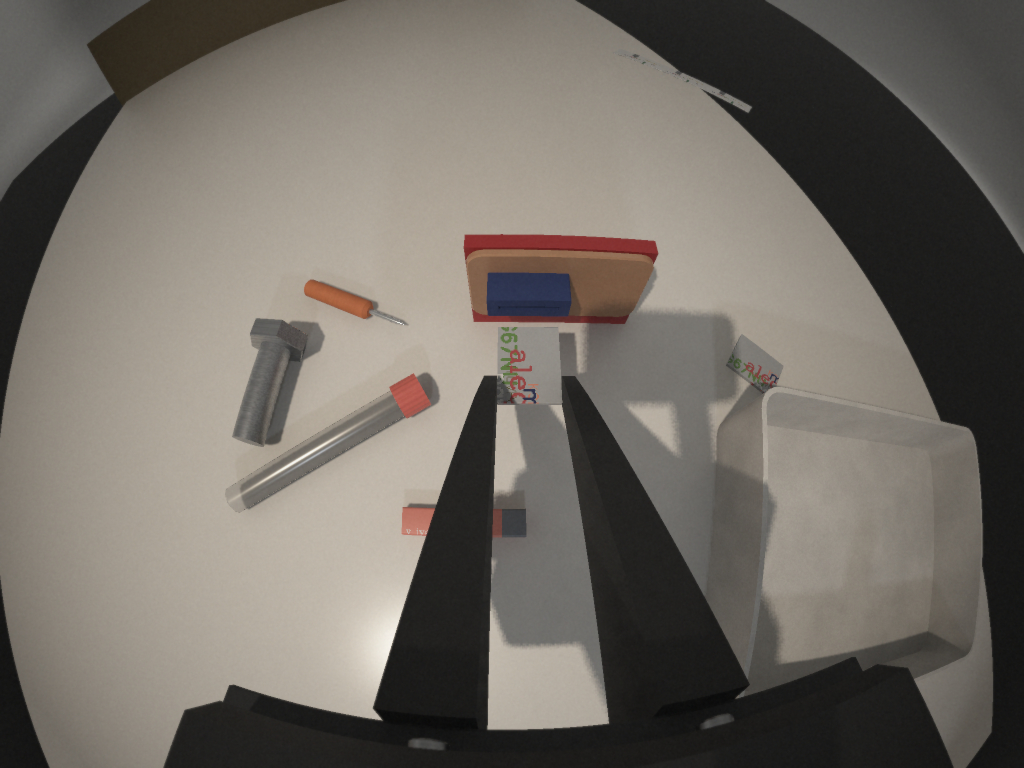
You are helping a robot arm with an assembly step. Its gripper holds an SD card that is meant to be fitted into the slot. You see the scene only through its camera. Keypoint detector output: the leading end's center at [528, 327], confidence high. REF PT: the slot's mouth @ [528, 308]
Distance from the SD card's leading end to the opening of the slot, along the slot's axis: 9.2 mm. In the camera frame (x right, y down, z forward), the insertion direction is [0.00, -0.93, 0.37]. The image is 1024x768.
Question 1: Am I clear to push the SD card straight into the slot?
Yes. It's lined up and straight, so slide it straight in.
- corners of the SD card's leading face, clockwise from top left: [498, 326], [558, 326], [557, 329], [498, 329]
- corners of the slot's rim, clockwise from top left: [498, 306], [559, 306], [558, 310], [498, 310]
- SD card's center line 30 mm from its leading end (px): [529, 398]
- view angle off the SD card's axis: 61°
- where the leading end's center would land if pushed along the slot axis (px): [527, 308]
